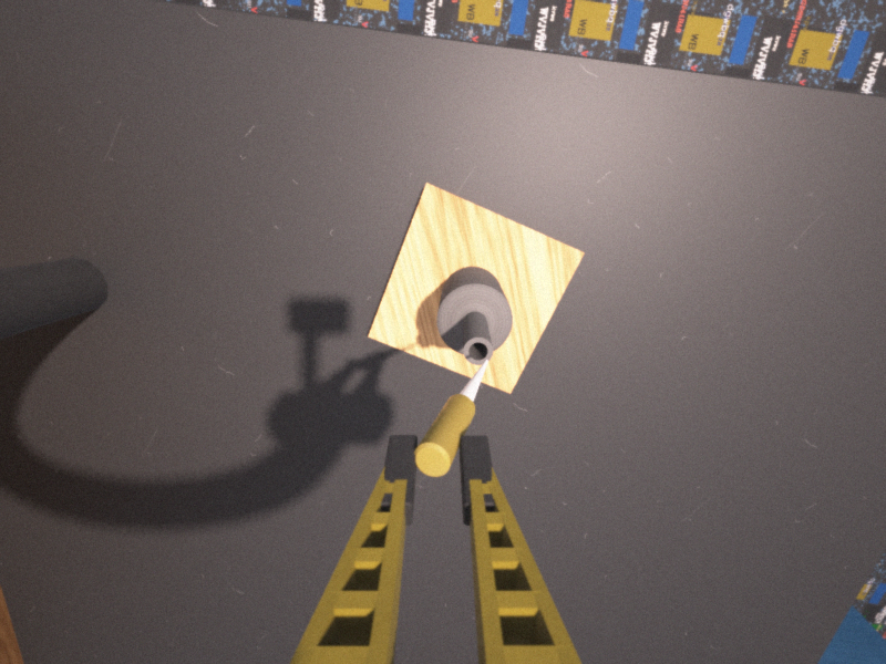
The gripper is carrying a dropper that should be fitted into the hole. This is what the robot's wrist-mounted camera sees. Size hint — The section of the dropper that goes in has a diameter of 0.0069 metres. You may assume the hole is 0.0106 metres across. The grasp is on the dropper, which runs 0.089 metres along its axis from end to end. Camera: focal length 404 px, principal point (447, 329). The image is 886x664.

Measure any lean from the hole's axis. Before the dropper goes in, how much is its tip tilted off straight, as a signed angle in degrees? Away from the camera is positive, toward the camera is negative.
+5°
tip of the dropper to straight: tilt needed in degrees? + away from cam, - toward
-5°
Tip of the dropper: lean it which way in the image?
Left
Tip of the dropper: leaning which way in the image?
Right
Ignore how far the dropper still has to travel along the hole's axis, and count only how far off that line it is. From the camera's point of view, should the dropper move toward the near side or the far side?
Toward the far side.
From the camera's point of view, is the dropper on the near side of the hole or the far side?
The near side.
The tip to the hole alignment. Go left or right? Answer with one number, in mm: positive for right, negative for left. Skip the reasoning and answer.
-3.7
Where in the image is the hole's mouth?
(478, 351)
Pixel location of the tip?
(486, 361)
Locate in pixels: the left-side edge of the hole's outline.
(468, 352)
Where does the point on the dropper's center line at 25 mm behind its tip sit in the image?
(476, 379)
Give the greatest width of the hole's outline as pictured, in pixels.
19 px
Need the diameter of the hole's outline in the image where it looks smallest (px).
18 px
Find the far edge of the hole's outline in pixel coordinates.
(479, 360)
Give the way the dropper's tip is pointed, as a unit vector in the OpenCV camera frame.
[0.27, -0.25, 0.93]
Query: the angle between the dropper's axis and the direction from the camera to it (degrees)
22°
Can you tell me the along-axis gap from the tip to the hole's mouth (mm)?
24.9 mm
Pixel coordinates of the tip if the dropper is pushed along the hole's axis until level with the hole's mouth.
(483, 343)
